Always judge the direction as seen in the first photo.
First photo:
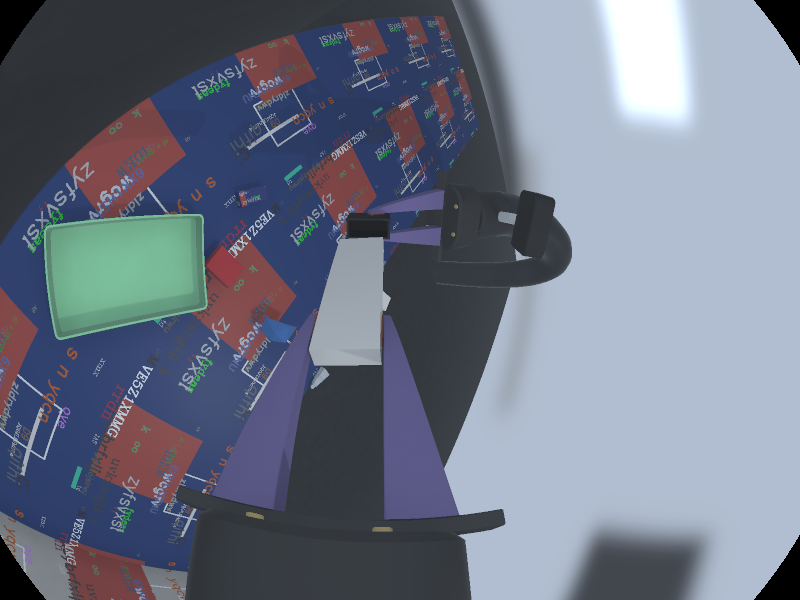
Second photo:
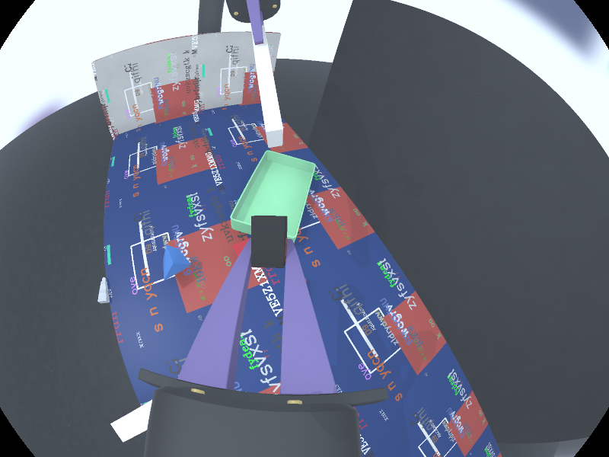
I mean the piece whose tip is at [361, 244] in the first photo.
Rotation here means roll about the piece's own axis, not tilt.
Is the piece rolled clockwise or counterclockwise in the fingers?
Counterclockwise
